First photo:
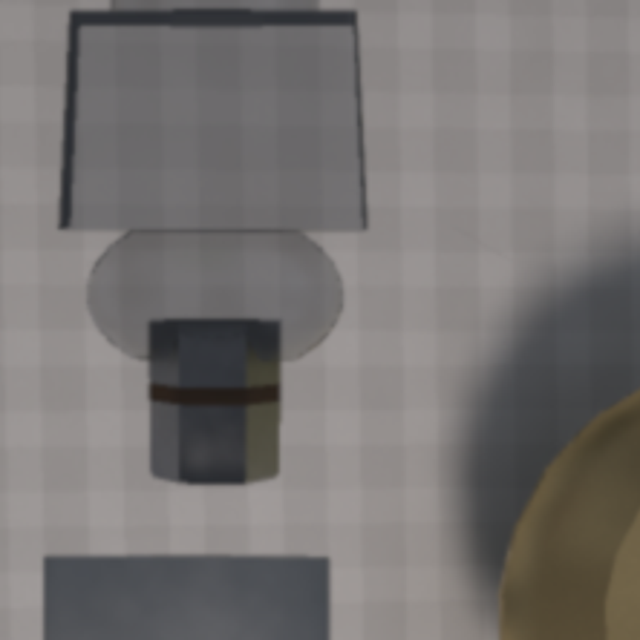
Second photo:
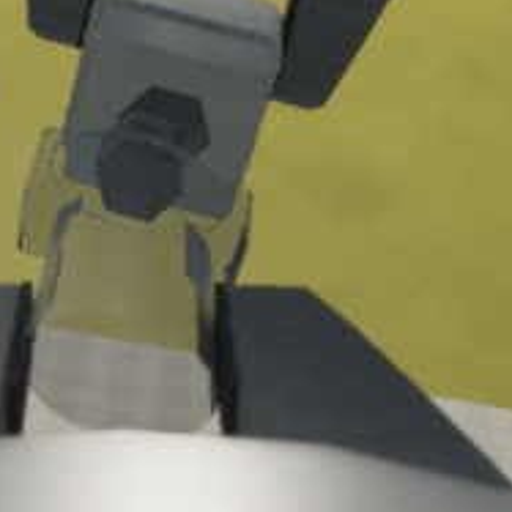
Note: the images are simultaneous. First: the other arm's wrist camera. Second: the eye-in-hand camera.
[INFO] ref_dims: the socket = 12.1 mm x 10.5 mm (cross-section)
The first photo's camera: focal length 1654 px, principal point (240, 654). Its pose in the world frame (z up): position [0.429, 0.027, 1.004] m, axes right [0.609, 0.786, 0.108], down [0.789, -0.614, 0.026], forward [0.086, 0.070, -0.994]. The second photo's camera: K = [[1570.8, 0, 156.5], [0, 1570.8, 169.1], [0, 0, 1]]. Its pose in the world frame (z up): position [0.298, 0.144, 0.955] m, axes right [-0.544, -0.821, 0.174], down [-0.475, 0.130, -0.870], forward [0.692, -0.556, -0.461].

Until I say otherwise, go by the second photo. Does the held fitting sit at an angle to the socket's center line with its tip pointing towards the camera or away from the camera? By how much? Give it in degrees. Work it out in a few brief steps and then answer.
If it were straight, the held fitting would be seen about 24° from end-on
It's seen about 15° from end-on
Its rear end leans 24 - 15 = 9° towards the camera, so its tip points away from the camera
So: away, 9°
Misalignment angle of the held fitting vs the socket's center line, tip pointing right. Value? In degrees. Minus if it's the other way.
-1
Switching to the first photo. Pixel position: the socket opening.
(187, 556)
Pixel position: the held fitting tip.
(214, 477)
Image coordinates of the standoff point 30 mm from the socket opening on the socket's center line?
(188, 176)
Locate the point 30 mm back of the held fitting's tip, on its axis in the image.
(214, 85)
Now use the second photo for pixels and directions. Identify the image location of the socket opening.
(164, 129)
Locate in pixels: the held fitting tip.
(142, 150)
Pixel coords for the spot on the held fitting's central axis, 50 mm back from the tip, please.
(127, 300)
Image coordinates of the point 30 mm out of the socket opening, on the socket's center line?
(146, 244)
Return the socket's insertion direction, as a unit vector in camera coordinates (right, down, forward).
[0.07, -0.42, 0.91]
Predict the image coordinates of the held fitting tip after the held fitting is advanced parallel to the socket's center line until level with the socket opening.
(146, 128)
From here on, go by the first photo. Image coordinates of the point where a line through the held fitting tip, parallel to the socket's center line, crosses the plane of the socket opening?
(214, 556)
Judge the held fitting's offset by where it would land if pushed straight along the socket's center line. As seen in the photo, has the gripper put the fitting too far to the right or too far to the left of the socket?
It has put it too far to the right.
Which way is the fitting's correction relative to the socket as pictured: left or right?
Left
